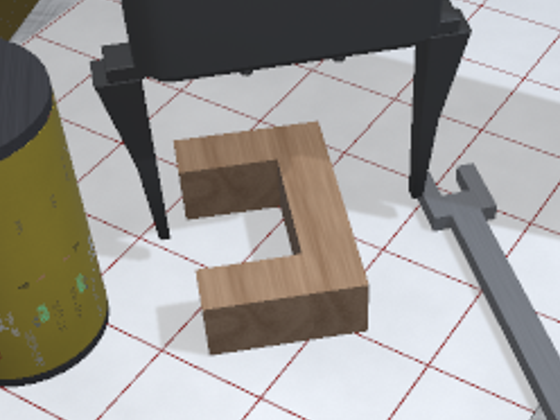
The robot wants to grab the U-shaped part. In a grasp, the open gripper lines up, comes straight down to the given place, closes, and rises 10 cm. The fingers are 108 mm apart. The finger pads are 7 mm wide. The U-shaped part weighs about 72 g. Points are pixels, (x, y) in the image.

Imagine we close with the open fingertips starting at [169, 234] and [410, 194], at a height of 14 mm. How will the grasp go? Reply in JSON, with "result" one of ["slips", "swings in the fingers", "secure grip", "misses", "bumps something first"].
{"result": "secure grip"}
